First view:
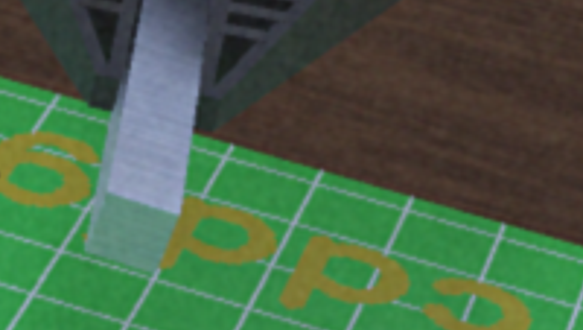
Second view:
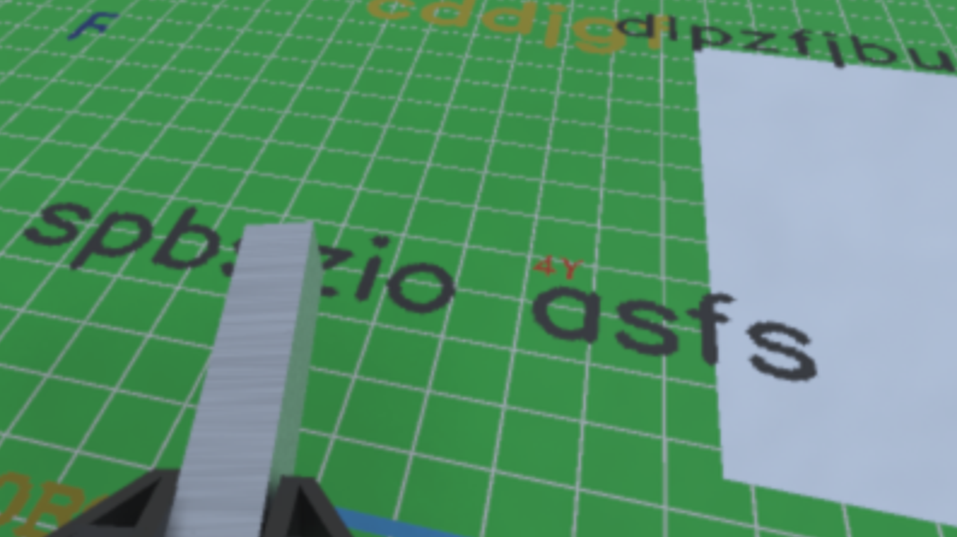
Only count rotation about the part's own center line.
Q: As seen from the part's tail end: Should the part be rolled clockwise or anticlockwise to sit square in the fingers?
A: clockwise

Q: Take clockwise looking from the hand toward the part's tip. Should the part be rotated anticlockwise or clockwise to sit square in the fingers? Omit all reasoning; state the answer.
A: clockwise
